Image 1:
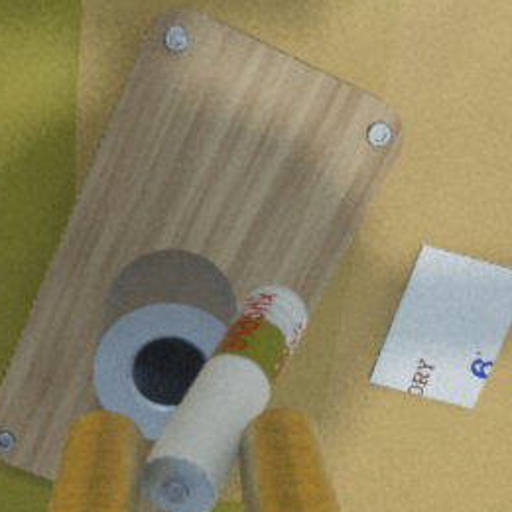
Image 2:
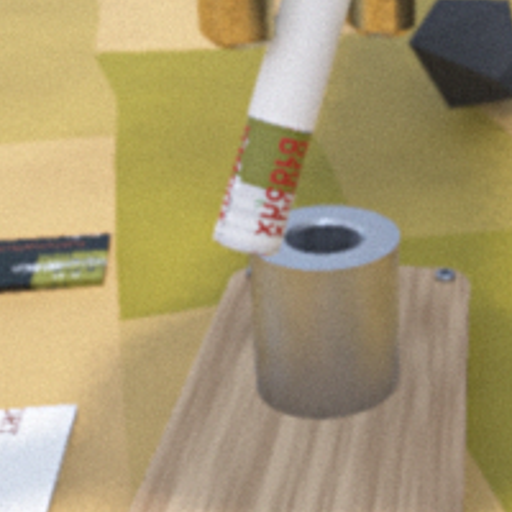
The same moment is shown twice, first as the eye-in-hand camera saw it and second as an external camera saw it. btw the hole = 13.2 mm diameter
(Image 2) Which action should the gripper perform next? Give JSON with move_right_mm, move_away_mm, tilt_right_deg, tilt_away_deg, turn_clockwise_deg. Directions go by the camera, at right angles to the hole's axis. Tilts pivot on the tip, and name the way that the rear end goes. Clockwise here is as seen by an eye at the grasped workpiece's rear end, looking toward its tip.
{"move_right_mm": 13.2, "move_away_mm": 18.8, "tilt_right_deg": -17, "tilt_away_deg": -17, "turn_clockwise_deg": 0}
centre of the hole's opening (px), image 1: x=169, y=374
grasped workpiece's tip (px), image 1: x=276, y=311
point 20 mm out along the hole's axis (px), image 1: x=167, y=428
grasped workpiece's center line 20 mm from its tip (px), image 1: x=237, y=381
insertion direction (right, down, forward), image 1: [0.01, -0.42, 0.91]
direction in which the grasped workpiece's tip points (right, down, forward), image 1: [0.37, -0.55, 0.75]
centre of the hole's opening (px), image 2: x=325, y=236
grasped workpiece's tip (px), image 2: x=245, y=247
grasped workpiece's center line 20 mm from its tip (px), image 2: x=279, y=128
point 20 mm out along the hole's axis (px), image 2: x=323, y=133
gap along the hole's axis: 7.8 mm
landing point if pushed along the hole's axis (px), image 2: x=248, y=289
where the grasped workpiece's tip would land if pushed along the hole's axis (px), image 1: x=272, y=294
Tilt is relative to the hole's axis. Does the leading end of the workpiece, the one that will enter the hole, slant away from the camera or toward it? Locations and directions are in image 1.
toward
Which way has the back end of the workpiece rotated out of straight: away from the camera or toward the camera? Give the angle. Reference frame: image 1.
Away from the camera, 10°
